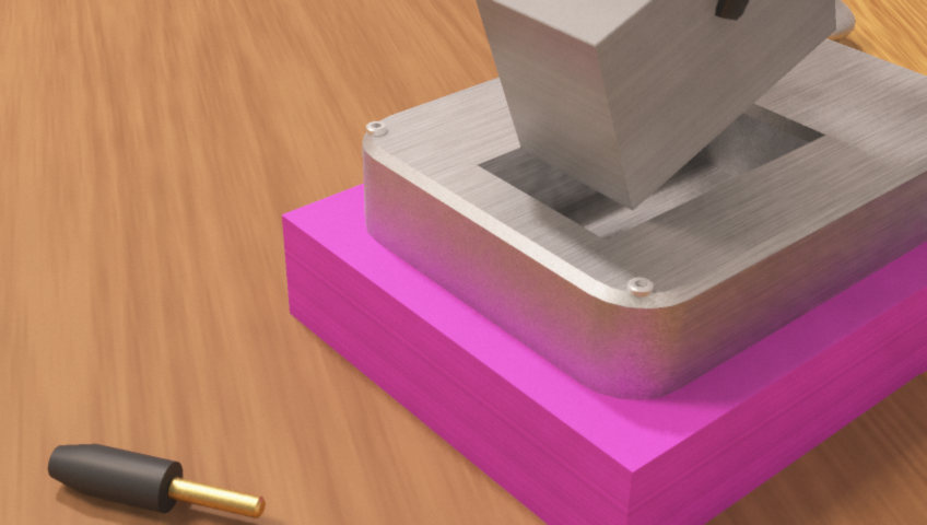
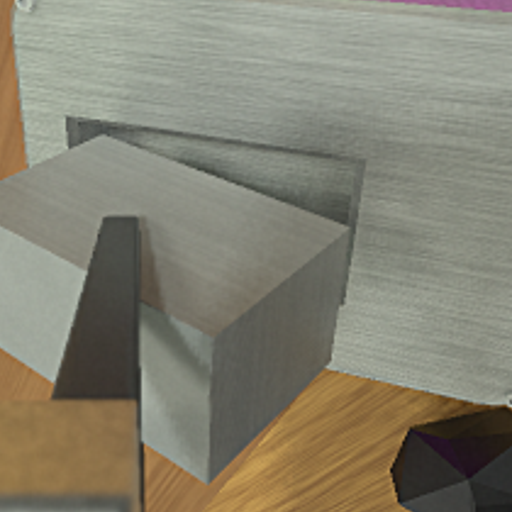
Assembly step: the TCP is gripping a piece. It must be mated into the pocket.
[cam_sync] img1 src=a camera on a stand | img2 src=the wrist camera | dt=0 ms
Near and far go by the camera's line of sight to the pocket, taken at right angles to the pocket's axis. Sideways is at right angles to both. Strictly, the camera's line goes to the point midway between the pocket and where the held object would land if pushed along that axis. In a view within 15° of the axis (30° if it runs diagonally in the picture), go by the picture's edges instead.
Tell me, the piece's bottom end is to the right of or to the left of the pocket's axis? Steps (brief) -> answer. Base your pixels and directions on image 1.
Leading end at (678,90), pocket at (655,149)
Gap along the axis ≈ 11.4 mm
Pushed straight in, it lands at (672,142)
Its miss has a component of 16.1 px right
Scale that way ≈ 5.05 px/mm
Offset = 16.1 / 5.05 = 3.2 mm
Answer: right
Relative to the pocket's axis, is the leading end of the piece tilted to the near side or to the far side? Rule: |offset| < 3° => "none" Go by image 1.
far side
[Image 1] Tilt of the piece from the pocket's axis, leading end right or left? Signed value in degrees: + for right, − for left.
13
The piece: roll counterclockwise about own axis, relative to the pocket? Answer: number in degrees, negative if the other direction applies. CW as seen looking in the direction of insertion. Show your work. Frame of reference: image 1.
Across its leading end, its midline runs from (574,179) to (775,7)
Matched to the pocket, that would run from (574,179) to (775,7)
So it's rolled about 0°
Answer: 0
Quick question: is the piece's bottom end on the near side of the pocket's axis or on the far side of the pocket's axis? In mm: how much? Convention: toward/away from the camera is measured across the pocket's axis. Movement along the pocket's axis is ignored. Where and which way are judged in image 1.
far side, 3.9 mm
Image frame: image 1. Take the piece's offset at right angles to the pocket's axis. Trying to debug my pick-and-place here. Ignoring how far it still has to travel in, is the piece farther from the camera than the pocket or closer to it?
Farther
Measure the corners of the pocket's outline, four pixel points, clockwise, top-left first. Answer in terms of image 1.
(491,165), (695,83), (812,134), (605,231)
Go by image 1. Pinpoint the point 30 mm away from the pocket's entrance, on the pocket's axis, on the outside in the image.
(671,6)
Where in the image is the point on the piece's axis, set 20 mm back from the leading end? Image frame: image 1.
(664,8)
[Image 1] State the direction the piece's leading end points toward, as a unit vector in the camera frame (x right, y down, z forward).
[0.25, 0.66, 0.71]
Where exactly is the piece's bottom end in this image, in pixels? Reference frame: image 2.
(211,241)
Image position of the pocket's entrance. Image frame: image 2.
(204,210)
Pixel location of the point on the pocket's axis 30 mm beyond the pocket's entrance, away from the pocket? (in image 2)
(155,287)
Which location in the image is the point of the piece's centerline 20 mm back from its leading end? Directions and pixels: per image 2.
(144,286)
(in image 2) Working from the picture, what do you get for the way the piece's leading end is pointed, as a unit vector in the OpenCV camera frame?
[0.65, -0.41, 0.64]
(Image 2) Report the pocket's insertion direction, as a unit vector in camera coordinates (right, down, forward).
[0.34, -0.50, 0.79]
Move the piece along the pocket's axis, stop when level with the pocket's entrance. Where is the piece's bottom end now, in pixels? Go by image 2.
(227,214)
